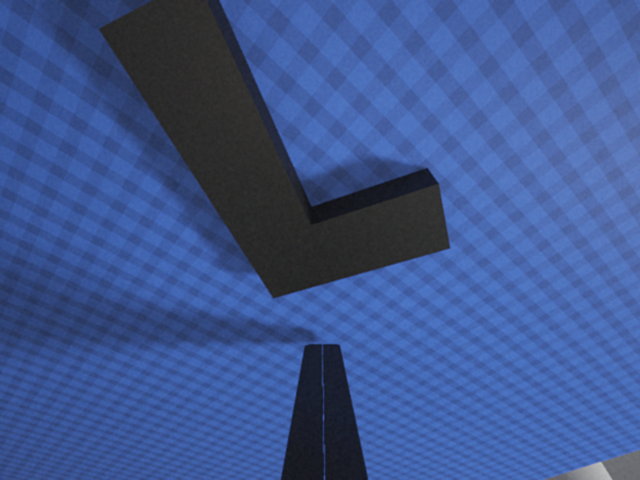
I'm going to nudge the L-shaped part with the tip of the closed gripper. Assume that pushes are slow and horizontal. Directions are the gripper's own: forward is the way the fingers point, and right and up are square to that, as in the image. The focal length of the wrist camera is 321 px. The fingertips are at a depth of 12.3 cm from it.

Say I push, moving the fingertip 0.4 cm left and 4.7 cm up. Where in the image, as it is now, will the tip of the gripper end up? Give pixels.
(308, 251)

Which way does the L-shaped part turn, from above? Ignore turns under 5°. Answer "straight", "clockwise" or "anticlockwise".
straight

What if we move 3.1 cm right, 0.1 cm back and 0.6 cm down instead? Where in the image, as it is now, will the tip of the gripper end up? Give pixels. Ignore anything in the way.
(400, 358)

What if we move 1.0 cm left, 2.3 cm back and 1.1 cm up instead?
(291, 390)
